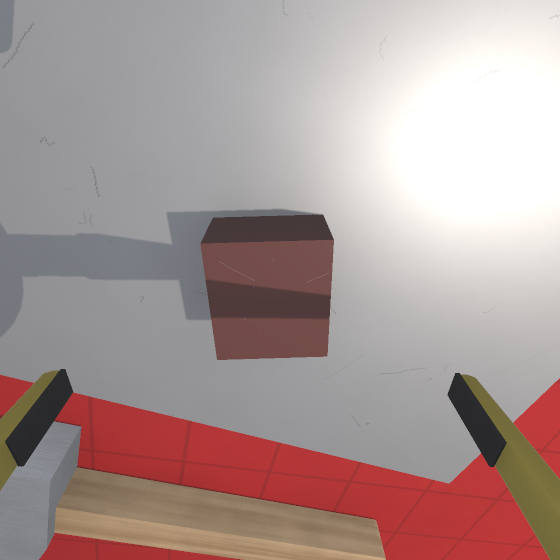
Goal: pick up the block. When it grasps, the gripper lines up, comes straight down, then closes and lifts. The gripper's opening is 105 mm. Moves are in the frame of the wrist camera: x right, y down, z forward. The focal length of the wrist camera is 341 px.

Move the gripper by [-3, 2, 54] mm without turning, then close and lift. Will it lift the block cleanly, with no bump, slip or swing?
No
